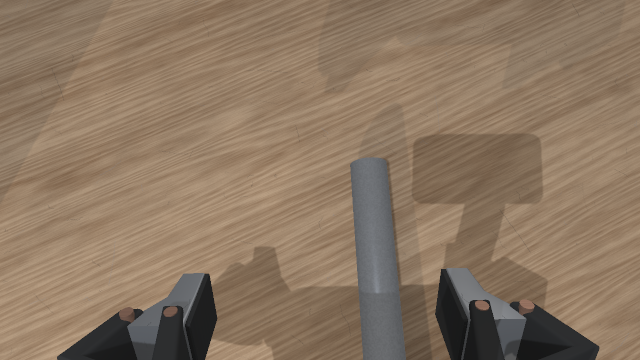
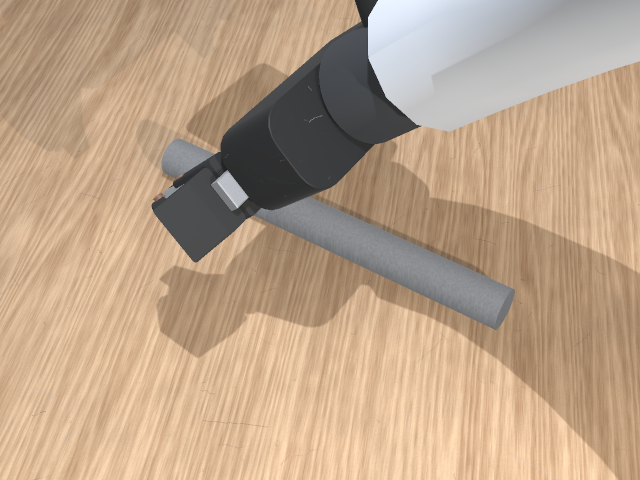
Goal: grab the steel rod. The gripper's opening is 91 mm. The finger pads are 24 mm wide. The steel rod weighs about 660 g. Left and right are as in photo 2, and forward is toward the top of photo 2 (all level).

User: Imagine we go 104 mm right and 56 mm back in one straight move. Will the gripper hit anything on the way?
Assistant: No
